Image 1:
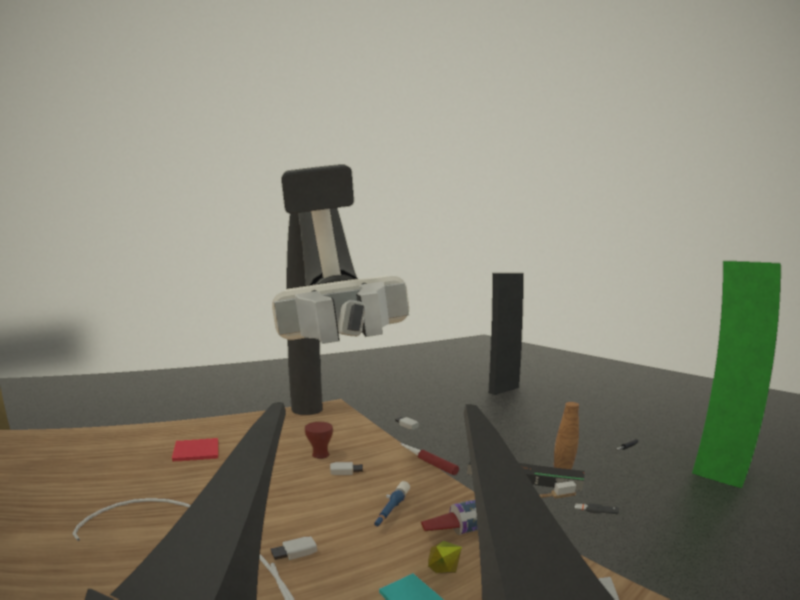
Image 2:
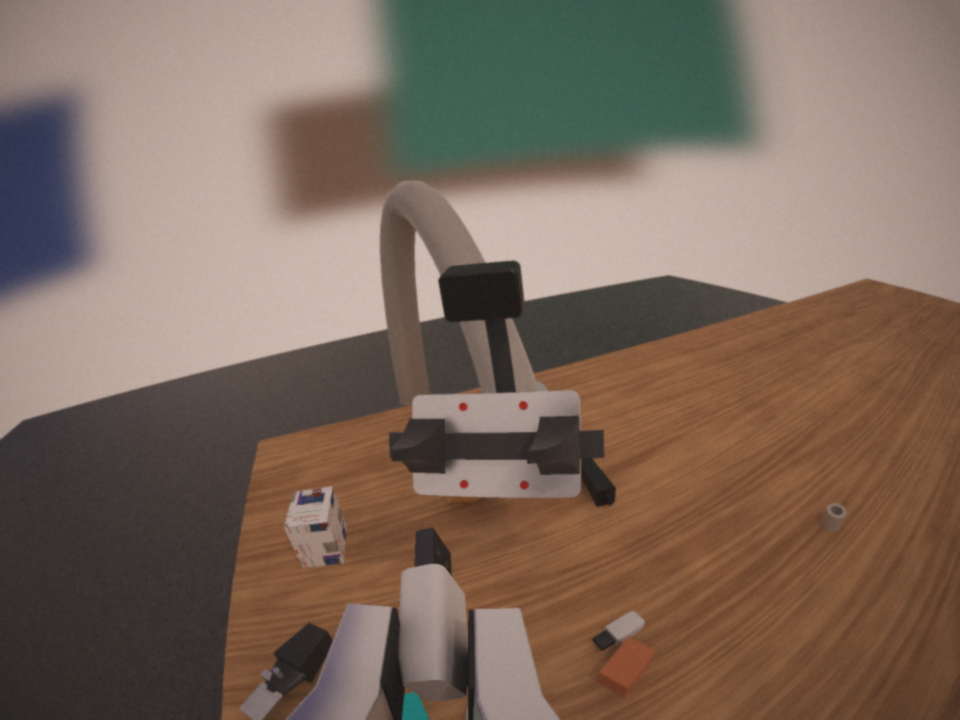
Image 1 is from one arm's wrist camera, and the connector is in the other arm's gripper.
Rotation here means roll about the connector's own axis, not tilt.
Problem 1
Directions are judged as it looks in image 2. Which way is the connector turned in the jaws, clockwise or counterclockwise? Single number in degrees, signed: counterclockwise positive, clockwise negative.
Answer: 19
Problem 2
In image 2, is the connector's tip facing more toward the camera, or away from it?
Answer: Away
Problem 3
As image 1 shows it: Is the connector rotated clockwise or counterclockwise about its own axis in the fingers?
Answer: Clockwise
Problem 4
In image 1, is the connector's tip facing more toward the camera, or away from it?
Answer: Toward
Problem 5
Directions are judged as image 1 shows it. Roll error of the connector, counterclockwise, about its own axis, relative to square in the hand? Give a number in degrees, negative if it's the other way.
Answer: -19
